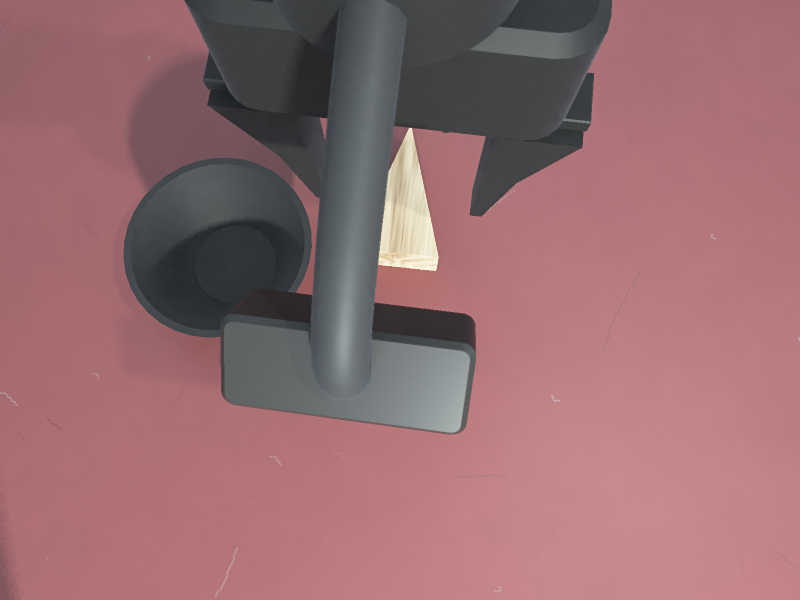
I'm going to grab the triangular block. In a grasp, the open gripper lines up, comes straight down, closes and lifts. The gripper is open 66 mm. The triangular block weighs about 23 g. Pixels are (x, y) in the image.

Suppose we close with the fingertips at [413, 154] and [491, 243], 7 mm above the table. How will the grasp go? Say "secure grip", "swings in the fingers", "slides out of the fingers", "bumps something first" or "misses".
bumps something first
